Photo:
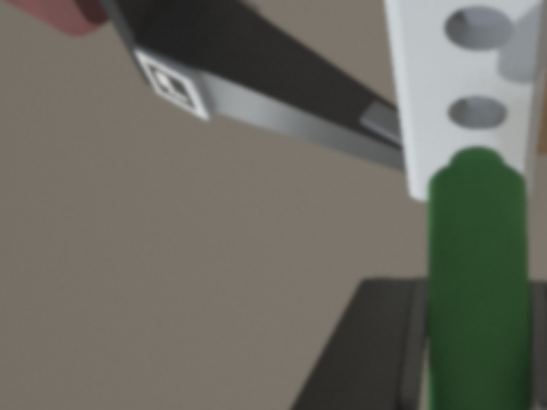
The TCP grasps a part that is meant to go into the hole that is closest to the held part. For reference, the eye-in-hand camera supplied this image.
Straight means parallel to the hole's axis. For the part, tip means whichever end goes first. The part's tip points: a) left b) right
a
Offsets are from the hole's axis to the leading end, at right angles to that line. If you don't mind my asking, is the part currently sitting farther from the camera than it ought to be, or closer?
closer
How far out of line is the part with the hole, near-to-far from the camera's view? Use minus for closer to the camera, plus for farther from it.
-3.1 mm
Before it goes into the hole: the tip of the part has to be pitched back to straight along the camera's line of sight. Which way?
Toward the lens
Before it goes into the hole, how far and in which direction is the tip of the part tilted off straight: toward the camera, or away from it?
7° away from the camera
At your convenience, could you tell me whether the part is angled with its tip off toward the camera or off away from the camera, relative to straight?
Away
